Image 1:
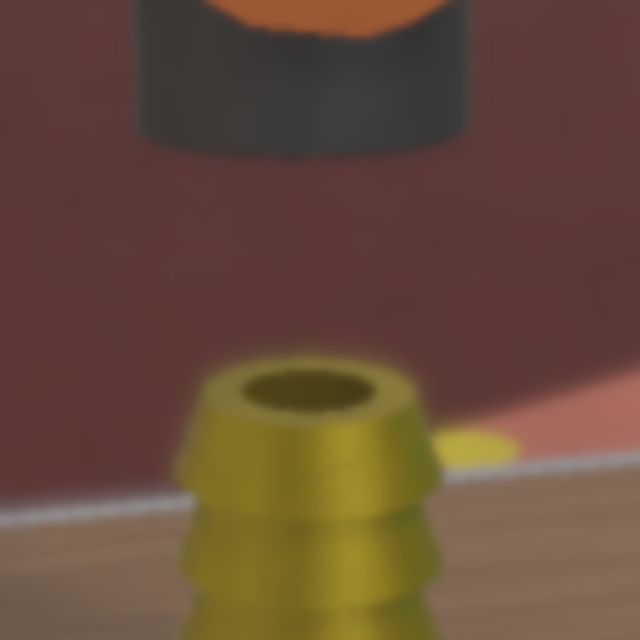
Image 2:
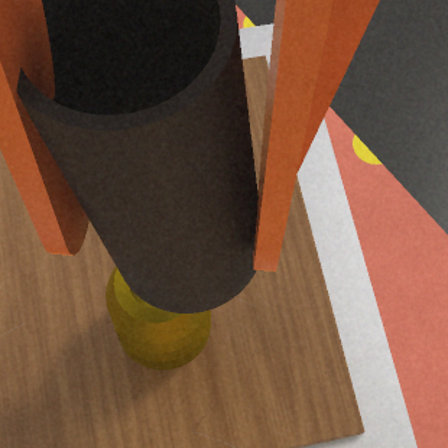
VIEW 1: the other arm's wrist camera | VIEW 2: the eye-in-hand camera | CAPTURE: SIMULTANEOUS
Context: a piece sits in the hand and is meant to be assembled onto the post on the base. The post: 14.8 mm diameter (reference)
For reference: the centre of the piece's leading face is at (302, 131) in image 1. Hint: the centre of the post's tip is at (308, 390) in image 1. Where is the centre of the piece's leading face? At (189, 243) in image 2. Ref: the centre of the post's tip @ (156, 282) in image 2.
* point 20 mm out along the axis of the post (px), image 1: (308, 29)
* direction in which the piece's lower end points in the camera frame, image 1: [0.02, 0.99, 0.15]
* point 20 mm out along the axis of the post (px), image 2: (145, 224)
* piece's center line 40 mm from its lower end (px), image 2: (124, 48)
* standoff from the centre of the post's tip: 1.6 cm
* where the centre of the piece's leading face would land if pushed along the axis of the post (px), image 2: (192, 287)
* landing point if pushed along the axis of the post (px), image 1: (303, 420)

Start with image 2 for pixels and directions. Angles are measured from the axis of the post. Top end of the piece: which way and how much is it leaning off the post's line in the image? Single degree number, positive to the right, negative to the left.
-6°

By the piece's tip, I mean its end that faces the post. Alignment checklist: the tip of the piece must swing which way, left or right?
left

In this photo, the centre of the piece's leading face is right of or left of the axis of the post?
right

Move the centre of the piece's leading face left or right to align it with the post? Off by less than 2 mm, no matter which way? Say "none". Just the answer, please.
left

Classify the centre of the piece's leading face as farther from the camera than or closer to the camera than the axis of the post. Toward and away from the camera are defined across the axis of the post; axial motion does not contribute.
closer

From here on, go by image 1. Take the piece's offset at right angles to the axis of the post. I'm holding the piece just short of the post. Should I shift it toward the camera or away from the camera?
I should shift it away from the camera.

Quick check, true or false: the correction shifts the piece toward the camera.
False
